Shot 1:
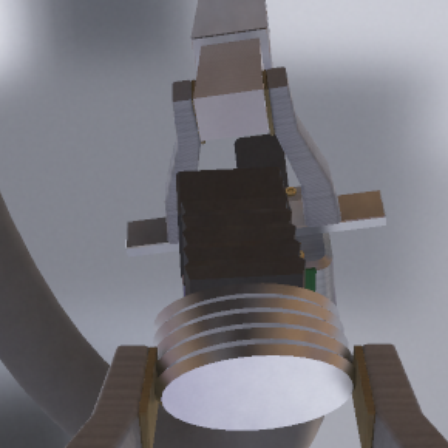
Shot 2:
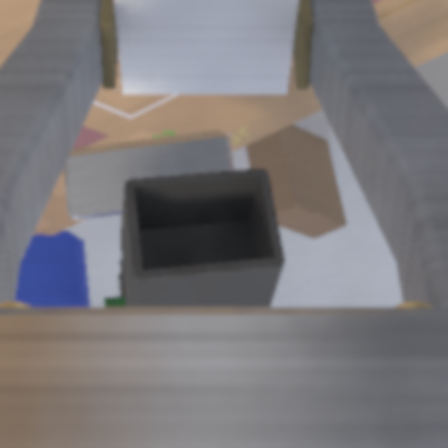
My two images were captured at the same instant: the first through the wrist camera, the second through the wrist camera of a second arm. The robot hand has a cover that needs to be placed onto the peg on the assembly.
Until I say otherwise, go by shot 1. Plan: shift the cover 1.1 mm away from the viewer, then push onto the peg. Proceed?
No. That move goes the wrong way. Swing the cover's tail end 5° to the left and 2° toward the viewer, pivoting on its leading end. Turn it 7° anticlockwise, as seen from its tail end. Shift the cover 1.1 mm toward the viewer. Then slide it straight on.
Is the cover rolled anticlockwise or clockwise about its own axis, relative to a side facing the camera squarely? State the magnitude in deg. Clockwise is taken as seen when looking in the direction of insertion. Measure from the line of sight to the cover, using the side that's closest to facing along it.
7° clockwise
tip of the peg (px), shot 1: (231, 115)
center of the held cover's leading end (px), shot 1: (228, 201)
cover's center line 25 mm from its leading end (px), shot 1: (235, 247)
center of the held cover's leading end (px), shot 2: (203, 221)
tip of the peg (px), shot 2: (204, 47)
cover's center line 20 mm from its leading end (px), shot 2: (195, 264)
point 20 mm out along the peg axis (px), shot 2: (203, 108)
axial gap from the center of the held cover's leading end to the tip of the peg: 64.5 mm
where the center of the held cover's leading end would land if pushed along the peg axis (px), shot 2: (205, 53)
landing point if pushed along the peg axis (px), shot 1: (231, 118)
